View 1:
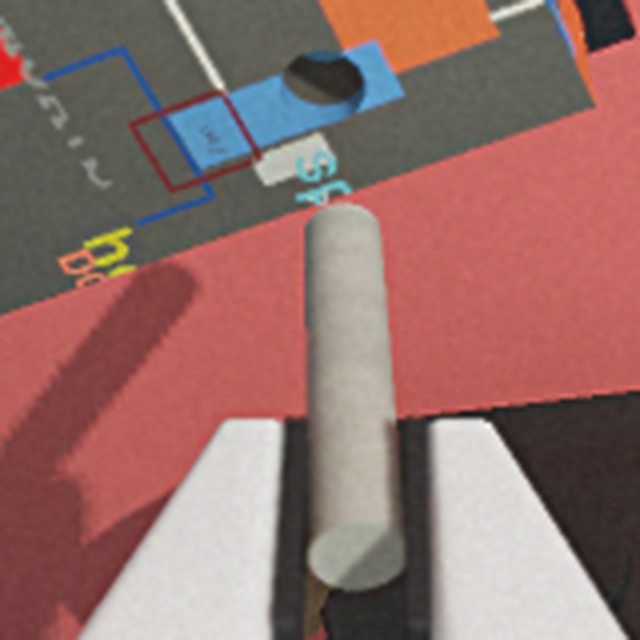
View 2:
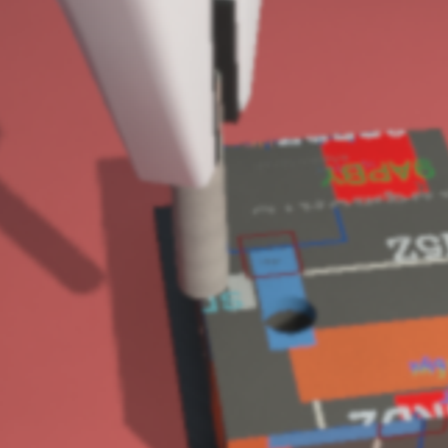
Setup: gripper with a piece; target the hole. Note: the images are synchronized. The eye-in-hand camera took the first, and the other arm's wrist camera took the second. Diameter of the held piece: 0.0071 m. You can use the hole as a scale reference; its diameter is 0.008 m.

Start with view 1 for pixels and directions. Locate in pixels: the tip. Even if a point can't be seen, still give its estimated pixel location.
[341, 234]
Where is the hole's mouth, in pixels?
[322, 87]
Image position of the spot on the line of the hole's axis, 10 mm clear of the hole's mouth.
[318, 153]
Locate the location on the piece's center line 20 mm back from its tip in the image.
[350, 393]
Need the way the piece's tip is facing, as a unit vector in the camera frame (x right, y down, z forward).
[-0.06, -0.51, 0.86]
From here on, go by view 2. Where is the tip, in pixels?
[203, 279]
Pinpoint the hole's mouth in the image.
[289, 315]
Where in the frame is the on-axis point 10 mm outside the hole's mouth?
[291, 264]
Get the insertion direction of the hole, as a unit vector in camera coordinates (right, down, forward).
[-0.05, 0.59, 0.81]
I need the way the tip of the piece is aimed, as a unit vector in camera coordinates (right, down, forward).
[-0.03, 0.54, 0.84]
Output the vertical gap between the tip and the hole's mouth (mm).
5.7
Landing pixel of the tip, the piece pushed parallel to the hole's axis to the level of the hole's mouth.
[205, 308]
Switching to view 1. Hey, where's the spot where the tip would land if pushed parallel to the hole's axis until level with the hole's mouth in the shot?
[343, 195]
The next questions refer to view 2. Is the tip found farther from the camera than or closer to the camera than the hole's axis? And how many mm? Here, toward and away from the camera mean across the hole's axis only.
1.7 mm farther
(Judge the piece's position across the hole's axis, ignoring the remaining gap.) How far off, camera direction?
1.7 mm too far from the camera.
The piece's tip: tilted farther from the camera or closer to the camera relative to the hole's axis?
farther
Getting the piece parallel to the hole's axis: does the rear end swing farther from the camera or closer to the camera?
farther
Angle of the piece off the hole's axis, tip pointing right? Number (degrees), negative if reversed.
1
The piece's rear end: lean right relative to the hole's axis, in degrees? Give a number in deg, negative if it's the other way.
-1
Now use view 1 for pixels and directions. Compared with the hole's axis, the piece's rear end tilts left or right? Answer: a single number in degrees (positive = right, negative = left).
3
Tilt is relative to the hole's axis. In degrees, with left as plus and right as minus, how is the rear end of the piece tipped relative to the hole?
-3°
